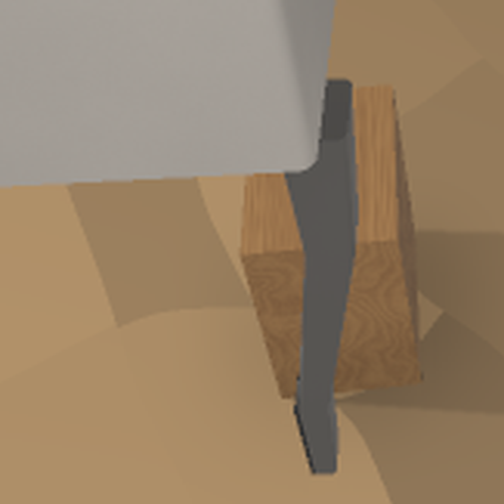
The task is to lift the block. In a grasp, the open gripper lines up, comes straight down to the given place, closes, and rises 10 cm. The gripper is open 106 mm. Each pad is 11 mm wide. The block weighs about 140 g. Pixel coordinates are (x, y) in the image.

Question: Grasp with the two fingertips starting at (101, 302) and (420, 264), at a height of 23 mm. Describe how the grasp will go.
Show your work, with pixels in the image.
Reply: Way in: clear.
The fingers overlap it by 51 mm from their tips.
Width at the pads: 46 mm
Once gripped, the pads press on it head-on.
Weight: about 140 g
Center of mass: (337, 241), 2 mm horizontally from the middle of where it's gripped
The pads can hold that.
Answer: It's held firmly, and lifts cleanly.
